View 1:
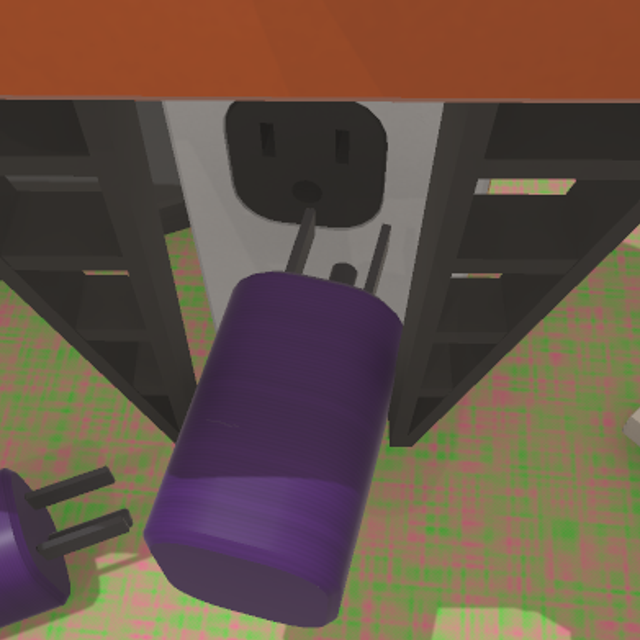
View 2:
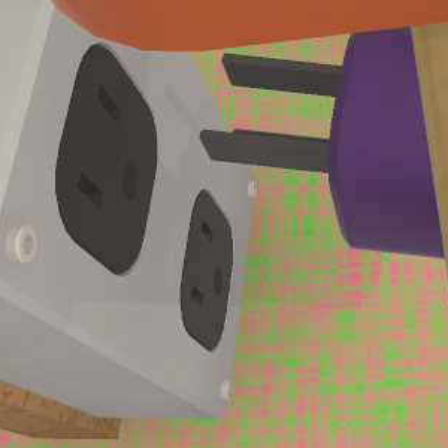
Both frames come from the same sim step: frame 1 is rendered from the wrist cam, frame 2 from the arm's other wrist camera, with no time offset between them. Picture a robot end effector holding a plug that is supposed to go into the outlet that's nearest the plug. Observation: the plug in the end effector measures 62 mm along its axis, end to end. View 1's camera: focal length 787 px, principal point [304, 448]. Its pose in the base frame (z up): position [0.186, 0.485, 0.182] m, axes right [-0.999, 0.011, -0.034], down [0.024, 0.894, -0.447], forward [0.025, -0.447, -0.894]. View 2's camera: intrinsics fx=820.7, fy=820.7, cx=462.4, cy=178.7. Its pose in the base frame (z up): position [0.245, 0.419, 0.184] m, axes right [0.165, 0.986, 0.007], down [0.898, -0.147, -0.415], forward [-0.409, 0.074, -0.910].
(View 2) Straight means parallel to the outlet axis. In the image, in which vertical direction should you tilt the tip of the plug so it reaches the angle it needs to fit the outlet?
Down
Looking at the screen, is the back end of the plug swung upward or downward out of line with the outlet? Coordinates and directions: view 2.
downward
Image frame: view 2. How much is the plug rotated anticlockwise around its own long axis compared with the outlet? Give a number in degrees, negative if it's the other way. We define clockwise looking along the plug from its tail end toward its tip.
-2
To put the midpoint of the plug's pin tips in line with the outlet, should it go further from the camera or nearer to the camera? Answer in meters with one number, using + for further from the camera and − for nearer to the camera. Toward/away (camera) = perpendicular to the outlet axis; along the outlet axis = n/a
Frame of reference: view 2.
-0.009
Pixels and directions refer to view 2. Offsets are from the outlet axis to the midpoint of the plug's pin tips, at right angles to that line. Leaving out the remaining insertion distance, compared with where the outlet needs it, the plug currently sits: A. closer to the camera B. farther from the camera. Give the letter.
B
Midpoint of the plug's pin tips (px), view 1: [346, 247]
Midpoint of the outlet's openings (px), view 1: [305, 167]
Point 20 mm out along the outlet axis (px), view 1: [285, 256]
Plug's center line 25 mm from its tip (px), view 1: [309, 369]
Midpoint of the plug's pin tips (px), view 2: [223, 124]
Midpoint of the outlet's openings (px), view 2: [114, 163]
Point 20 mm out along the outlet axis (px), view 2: [259, 165]
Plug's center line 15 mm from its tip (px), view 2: [323, 135]
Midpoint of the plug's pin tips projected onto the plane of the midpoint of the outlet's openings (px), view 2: [139, 123]
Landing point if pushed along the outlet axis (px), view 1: [356, 193]
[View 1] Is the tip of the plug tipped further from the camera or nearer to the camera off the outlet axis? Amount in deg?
Nearer, 2°
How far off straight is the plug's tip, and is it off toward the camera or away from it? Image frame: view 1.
2°, toward the camera
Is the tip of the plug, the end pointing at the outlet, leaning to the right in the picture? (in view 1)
Yes
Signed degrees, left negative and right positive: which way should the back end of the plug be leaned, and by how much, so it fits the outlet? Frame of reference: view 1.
+5°
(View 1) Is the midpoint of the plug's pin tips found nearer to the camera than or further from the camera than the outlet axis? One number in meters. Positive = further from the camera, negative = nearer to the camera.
0.004
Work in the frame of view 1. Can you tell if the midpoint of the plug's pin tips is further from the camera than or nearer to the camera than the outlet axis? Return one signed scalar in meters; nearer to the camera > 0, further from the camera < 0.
-0.004
